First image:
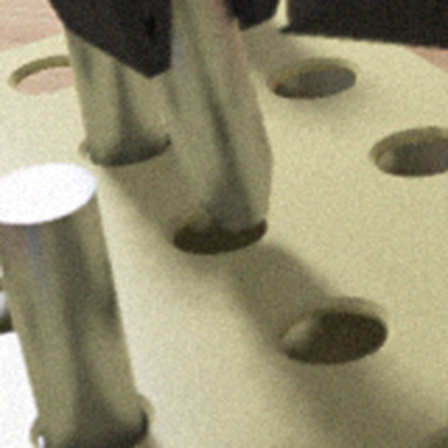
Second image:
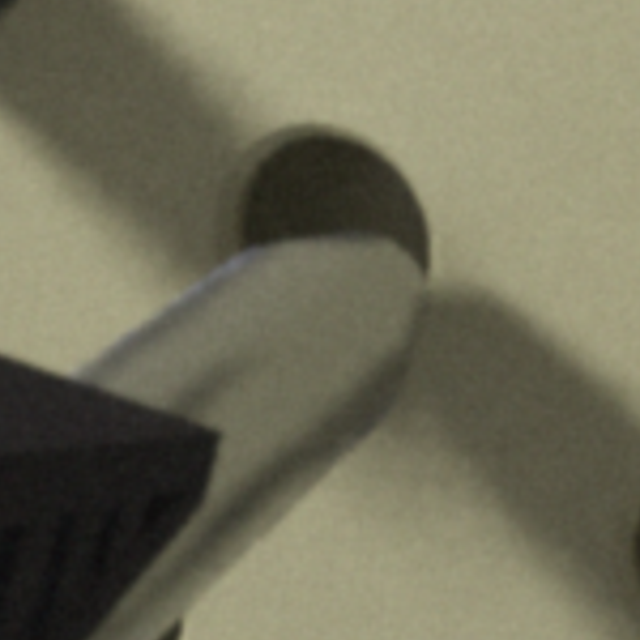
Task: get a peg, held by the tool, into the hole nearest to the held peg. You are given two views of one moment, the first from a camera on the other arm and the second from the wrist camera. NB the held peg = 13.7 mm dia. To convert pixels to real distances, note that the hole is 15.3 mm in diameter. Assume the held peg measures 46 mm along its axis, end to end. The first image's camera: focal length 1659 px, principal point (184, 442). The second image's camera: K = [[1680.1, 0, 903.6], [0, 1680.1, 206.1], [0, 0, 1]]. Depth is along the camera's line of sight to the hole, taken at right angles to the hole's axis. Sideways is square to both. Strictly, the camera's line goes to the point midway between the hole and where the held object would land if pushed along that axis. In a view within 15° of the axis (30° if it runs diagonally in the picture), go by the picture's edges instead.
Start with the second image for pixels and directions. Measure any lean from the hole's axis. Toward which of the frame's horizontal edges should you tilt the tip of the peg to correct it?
Toward the bottom edge
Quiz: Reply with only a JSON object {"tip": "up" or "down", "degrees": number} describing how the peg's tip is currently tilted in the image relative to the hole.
{"tip": "up", "degrees": 9}
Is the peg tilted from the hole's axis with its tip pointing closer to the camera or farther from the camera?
Closer
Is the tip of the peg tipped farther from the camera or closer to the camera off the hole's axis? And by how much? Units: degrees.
Closer, 6°
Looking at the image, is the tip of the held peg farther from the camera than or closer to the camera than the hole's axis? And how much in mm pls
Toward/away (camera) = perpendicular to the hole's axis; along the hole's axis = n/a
Closer, 4 mm
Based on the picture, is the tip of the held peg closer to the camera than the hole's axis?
Yes
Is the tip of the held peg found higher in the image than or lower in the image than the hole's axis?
Lower
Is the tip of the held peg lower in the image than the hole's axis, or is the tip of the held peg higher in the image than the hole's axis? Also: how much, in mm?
Lower, 4 mm
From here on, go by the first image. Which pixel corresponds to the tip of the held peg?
(242, 212)
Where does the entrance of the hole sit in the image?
(218, 225)
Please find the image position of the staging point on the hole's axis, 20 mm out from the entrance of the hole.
(200, 108)
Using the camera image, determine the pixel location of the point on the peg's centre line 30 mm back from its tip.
(191, 44)
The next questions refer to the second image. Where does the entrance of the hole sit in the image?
(324, 243)
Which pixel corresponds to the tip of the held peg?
(370, 289)
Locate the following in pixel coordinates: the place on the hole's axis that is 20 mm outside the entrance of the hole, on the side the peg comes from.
(148, 317)
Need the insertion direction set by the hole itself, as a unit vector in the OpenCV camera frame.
[0.19, -0.20, 0.96]
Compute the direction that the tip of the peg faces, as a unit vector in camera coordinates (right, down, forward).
[0.22, -0.37, 0.90]
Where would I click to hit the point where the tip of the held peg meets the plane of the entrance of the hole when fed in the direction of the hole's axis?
(400, 274)
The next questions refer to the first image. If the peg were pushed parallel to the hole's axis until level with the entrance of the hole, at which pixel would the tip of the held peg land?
(245, 236)
